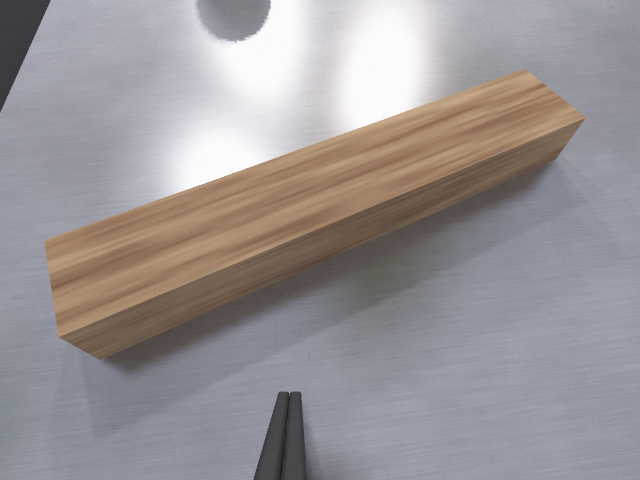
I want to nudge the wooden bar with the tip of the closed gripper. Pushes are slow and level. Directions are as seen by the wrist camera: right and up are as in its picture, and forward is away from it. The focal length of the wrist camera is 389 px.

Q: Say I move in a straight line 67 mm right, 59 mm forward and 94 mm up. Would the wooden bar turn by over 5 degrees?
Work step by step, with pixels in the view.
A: The push goes from (290, 405) to (431, 169).
In the view, it goes mostly up.
The center of mass is at (343, 193). Projected to the push's height, it's at (342, 204).
The push's line passes right of the center of mass.
Pushing up, right of the center of mass, turns it counterclockwise.
Answer: Yes

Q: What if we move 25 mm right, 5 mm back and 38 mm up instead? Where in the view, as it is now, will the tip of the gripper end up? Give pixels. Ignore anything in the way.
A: (361, 298)
